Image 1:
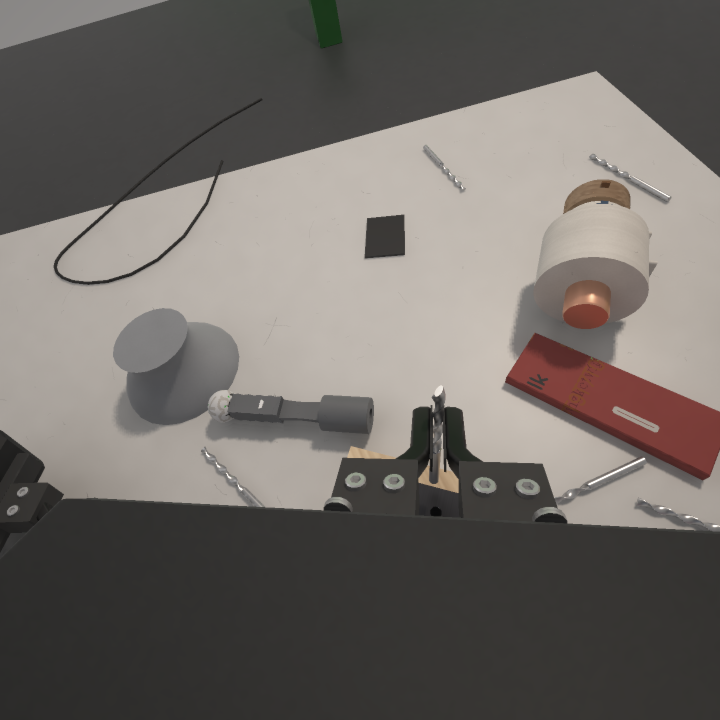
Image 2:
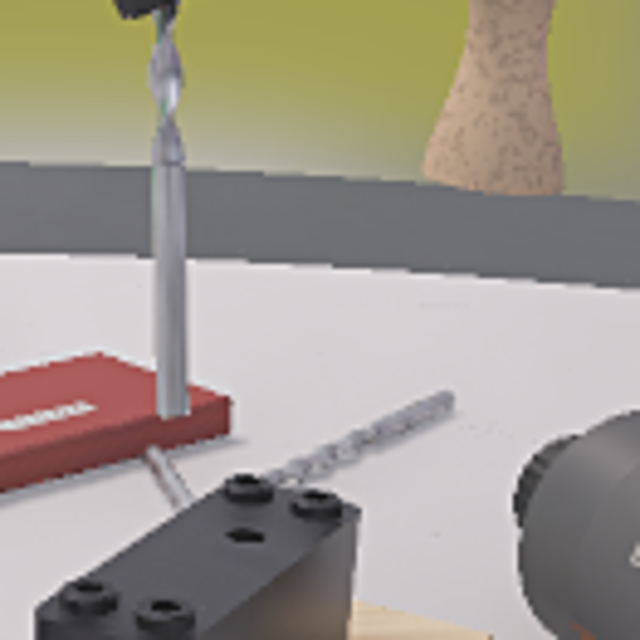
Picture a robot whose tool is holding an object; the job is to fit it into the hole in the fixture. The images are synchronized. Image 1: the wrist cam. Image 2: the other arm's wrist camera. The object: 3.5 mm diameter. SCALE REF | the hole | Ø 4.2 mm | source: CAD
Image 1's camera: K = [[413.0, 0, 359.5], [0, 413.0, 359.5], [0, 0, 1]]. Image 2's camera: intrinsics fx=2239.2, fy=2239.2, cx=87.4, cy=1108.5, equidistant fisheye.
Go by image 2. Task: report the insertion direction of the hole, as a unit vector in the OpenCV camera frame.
[-0.04, 0.81, 0.58]
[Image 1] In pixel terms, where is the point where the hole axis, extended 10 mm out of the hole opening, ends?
(435, 506)
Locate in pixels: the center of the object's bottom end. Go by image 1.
(433, 479)
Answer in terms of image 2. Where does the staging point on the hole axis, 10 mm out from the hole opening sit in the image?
(252, 448)
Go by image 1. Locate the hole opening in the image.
(435, 512)
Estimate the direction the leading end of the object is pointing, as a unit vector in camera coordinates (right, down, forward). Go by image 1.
[0.12, 0.59, 0.80]
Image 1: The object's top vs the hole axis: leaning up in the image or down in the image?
Up
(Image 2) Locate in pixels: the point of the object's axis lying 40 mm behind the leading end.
(164, 42)
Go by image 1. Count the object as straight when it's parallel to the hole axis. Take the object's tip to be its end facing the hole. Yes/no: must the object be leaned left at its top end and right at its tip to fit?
yes
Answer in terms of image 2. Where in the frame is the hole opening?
(246, 535)
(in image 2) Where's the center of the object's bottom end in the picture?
(173, 414)
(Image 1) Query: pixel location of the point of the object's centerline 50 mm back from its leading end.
(437, 412)
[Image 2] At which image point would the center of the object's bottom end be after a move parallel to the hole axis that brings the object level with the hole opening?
(166, 526)
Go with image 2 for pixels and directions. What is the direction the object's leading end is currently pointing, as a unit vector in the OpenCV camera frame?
[0.03, 0.84, 0.54]
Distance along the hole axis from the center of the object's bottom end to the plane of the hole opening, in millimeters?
13 mm
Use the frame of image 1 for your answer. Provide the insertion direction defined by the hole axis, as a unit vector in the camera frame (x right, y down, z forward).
[0.16, 0.52, 0.84]
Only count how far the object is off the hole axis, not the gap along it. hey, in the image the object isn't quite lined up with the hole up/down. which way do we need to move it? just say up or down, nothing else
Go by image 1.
down
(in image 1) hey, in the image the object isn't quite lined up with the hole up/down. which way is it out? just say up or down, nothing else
up
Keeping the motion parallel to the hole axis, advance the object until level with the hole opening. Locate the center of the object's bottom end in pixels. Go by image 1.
(434, 488)
